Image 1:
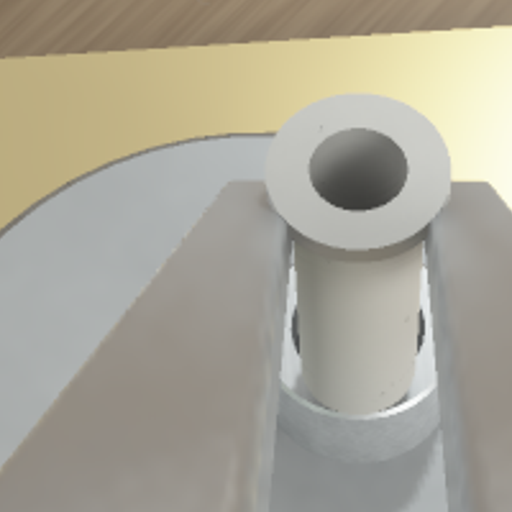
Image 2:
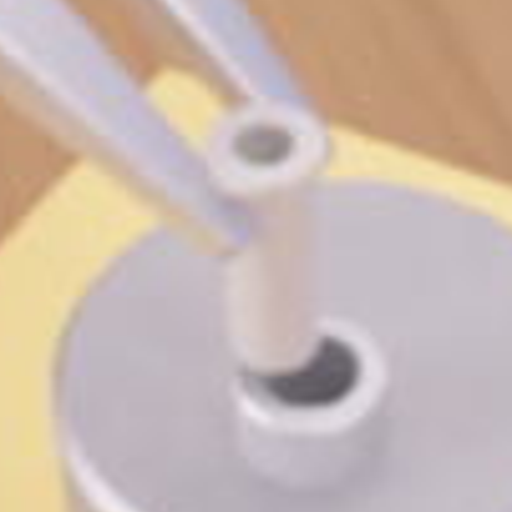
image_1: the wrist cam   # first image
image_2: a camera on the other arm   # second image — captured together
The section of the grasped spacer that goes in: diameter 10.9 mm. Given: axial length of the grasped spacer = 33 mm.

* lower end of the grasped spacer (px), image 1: (358, 362)
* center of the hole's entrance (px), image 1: (358, 326)
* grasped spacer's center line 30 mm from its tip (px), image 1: (358, 192)
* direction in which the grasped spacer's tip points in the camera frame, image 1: [0.00, 0.54, 0.84]
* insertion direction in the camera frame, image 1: [0.00, 0.54, 0.84]
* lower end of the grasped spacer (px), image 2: (275, 340)
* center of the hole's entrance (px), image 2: (310, 370)
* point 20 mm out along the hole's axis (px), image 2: (305, 257)
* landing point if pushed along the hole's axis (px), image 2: (276, 354)
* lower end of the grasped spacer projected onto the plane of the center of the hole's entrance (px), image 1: (358, 374)

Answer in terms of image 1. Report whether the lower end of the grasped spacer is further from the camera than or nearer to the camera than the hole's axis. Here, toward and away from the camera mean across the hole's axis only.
nearer

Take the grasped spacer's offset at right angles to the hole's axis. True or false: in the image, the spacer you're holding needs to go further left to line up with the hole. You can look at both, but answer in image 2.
False

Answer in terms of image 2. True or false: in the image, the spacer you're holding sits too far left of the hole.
True
